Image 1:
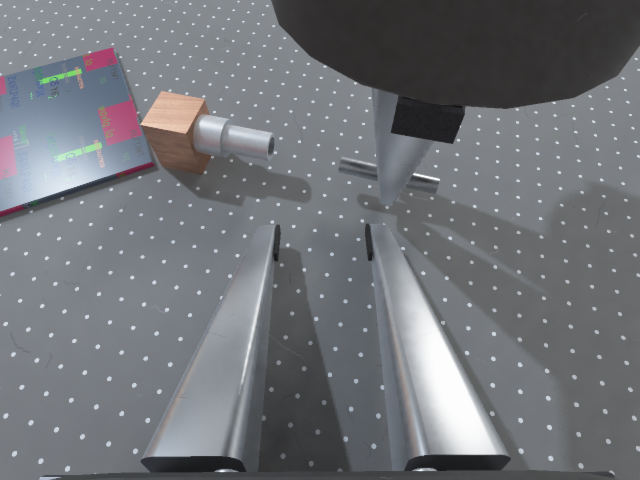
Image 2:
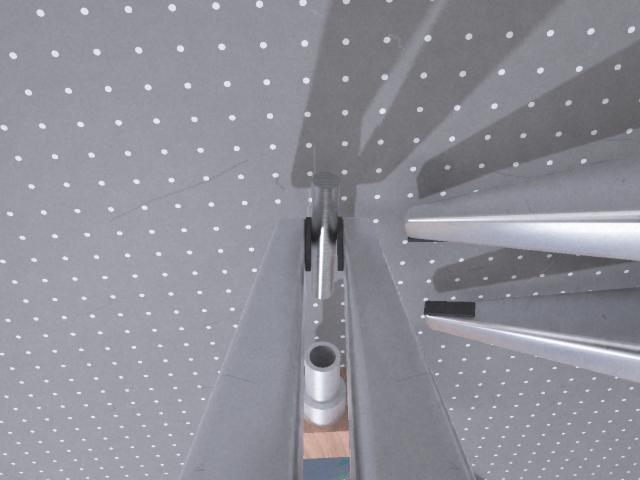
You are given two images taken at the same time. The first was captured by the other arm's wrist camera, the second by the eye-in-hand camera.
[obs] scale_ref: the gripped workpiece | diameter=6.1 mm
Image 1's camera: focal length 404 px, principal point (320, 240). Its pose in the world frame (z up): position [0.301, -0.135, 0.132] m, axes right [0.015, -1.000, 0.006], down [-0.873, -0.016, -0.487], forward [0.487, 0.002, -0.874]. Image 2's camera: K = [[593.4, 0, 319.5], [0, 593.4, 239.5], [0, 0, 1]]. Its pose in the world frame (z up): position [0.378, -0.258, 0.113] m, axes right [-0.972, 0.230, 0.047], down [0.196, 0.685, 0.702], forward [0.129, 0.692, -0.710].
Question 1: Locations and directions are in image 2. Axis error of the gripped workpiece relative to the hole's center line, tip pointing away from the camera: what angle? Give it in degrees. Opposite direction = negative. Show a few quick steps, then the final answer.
Tip at (322, 290)
30 mm back along its center line: (325, 203)
If it were straight, that would be at (321, 203)
The difference has a component of 0.7 px away from the camera
At about 2.92 px/mm, that's 0.7 / 2.92 = 0.2 mm
Its back end leans asin(0.2 / 30) = 0° that way
Answer: 0
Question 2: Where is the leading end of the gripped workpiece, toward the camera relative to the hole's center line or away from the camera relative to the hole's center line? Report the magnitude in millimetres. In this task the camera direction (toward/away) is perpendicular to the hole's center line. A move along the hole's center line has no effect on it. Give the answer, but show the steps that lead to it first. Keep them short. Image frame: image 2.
Image 2: tip at (322, 290), hole at (322, 356)
Image 1: tip at (340, 164), hole at (271, 147)
Let g be the gap along the axis, d the offset away from image 2's camera, and s the offset to the right in image 2
s ≈ -0.1 mm
In image 2 it looks 16.9 mm out along the axis: 0.56 g + 0.83 d = 16.9
In image 1 it looks 26.4 mm out along the axis: 0.96 g + 0.2 d - 0.18 s = 26.4
Solving: g = 27.0 mm, d = 2.1 mm
Answer: Away, 2.1 mm
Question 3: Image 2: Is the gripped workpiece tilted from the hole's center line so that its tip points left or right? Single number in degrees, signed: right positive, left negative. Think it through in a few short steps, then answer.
Tip at (322, 290)
30 mm back along its center line: (325, 203)
If it were straight, that would be at (321, 203)
The difference has a component of 3.4 px right
At about 4.43 px/mm, that's 3.4 / 4.43 = 0.8 mm
Its back end leans asin(0.8 / 30) = 2° that way, so its tip points left
Answer: -2
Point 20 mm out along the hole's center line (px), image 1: (322, 157)
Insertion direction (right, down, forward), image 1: [-0.97, -0.21, 0.11]
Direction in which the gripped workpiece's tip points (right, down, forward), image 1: [-0.96, -0.24, 0.12]
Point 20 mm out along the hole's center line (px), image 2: (322, 313)
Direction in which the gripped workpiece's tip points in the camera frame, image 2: [-0.02, 0.72, 0.70]
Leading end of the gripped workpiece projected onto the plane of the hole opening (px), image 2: (322, 350)
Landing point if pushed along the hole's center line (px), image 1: (271, 151)
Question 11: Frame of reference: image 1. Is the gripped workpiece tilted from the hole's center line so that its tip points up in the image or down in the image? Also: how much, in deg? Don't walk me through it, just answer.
Up, 1 deg
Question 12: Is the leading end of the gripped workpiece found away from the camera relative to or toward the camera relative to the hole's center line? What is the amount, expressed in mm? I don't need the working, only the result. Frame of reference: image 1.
Away, 1.6 mm
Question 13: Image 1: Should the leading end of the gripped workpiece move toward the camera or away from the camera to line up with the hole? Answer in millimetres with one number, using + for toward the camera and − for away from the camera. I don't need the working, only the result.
1.6
